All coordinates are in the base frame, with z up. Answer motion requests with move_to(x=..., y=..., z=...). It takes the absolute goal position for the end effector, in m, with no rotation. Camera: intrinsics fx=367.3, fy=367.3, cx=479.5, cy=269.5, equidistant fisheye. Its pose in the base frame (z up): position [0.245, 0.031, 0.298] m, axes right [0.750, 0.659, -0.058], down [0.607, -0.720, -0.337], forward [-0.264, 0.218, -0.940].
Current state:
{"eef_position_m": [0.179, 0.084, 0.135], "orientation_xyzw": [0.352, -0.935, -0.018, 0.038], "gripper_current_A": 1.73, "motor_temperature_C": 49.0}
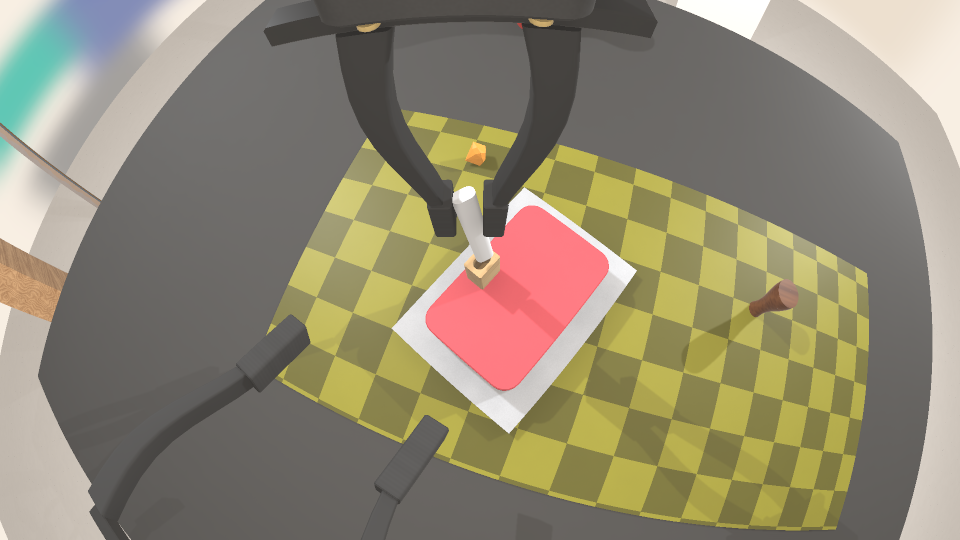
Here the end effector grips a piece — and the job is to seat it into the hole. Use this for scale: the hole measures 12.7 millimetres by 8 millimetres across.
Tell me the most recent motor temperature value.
49.0 C
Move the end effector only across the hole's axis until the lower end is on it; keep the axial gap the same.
move_to(x=0.178, y=0.083, z=0.135)
